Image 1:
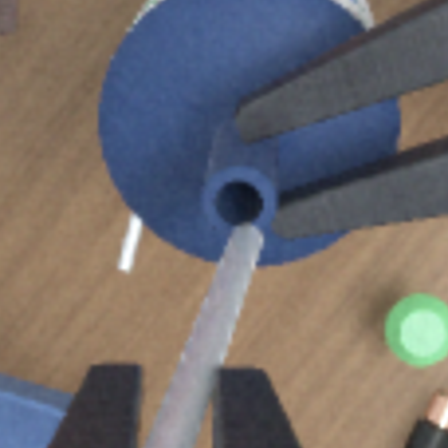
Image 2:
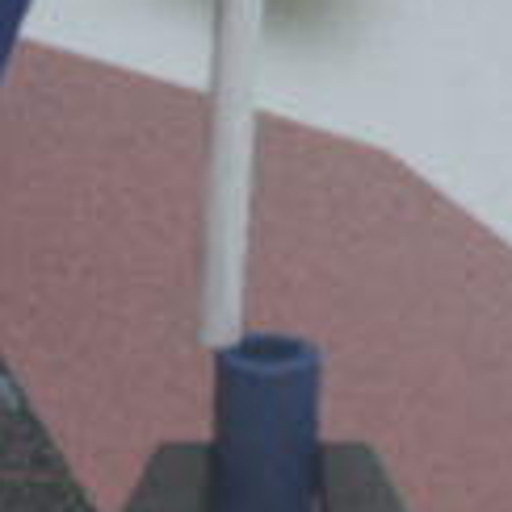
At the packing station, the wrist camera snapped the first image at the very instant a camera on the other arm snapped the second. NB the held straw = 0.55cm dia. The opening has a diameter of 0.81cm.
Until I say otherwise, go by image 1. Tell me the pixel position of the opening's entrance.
[238, 203]

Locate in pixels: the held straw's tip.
[246, 239]

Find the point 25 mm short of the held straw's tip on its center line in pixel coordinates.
[223, 302]

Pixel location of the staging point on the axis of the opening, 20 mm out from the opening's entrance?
[232, 251]

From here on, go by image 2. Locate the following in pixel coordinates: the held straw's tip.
[215, 340]

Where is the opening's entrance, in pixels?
[267, 349]

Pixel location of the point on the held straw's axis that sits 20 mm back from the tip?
[226, 175]

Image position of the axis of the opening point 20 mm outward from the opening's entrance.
[272, 186]

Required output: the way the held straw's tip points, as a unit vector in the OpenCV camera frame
[-0.07, 0.98, 0.21]

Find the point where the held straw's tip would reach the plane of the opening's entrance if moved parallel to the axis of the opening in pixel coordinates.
[215, 346]

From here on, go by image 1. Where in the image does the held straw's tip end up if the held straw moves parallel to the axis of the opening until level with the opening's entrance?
[246, 237]

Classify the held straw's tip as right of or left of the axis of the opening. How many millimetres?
Right, 2 mm

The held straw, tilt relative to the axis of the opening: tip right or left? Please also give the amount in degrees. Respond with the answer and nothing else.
Right, 6°

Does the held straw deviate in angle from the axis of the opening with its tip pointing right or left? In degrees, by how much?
Right, 6°

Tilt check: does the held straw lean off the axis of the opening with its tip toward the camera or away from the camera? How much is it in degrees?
0°

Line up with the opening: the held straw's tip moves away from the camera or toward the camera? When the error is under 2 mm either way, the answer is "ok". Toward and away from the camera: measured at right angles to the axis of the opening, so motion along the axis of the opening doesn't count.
Toward

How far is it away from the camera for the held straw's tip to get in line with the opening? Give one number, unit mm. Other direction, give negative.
-6
